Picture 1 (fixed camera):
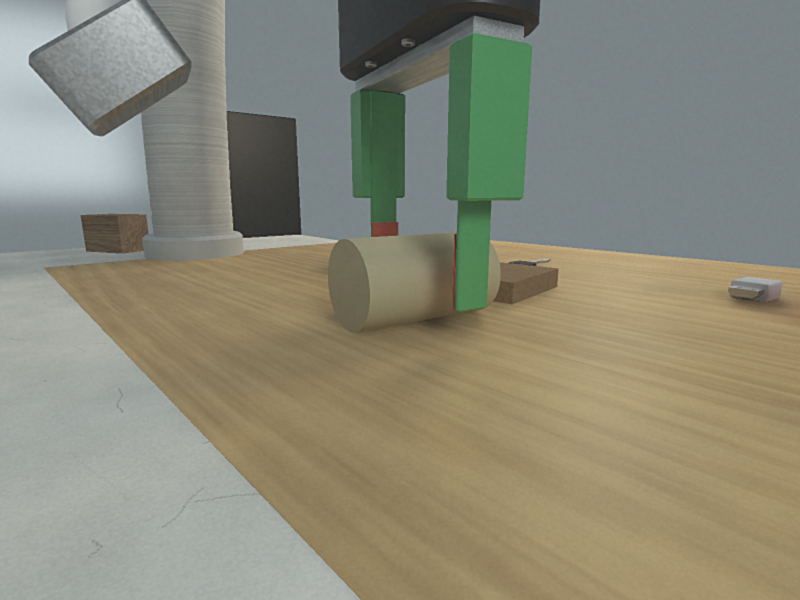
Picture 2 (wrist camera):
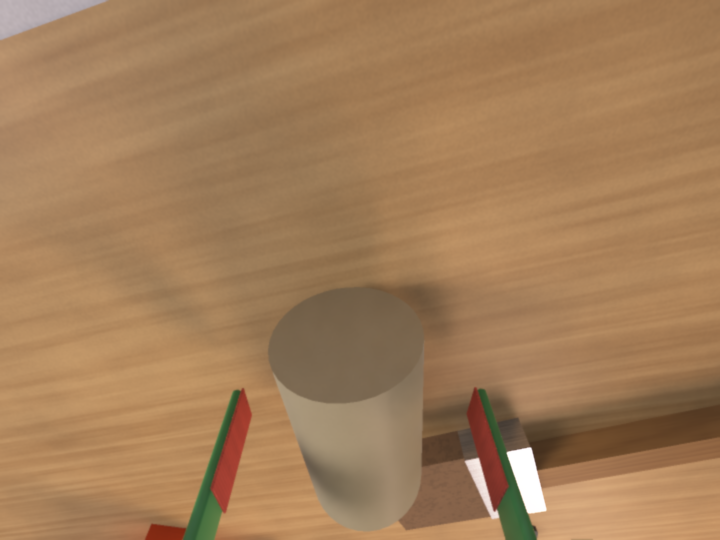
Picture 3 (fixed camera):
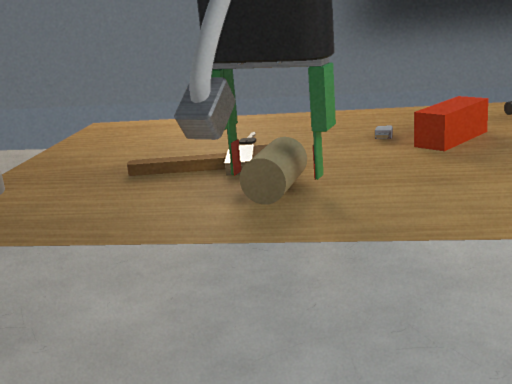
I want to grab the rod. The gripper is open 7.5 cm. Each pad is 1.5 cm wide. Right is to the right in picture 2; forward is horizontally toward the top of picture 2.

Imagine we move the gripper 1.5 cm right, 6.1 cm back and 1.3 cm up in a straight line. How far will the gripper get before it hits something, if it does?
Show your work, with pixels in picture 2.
Path of the gripper's tip: (359, 401) to (395, 517)
Height above the table: 1.3 cm to 2.6 cm
Nothing is in the way.
Answer: All the way
